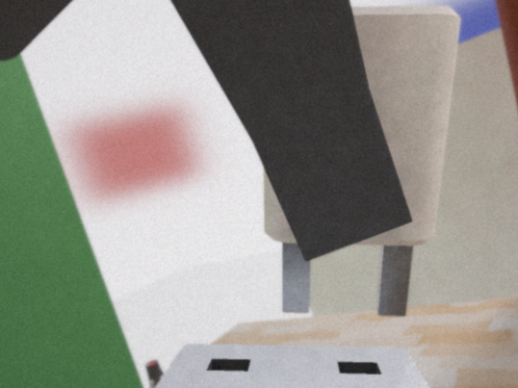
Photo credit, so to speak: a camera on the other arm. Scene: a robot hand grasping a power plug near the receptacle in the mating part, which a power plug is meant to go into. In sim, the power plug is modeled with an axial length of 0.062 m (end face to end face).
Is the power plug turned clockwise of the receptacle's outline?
Yes.
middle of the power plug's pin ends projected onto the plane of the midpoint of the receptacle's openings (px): (342, 313)
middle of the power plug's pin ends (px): (342, 311)
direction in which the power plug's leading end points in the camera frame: [0.00, 0.94, 0.33]

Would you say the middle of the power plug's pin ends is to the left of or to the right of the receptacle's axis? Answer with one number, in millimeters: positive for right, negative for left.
9.3

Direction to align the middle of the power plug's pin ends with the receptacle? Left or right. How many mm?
left, 9.3 mm

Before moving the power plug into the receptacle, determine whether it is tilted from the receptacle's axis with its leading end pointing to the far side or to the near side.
far side

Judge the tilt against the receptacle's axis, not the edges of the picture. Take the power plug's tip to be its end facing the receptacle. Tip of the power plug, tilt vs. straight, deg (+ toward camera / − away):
-7°

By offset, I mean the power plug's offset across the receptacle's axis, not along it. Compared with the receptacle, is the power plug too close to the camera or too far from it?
Too far

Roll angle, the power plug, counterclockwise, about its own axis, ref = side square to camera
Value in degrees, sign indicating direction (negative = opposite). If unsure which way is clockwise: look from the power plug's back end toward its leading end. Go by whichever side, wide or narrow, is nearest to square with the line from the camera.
5
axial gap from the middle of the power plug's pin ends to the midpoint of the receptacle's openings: 0.4 mm
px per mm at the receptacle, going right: 5.9
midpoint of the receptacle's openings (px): (293, 366)
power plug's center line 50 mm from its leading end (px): (355, 80)
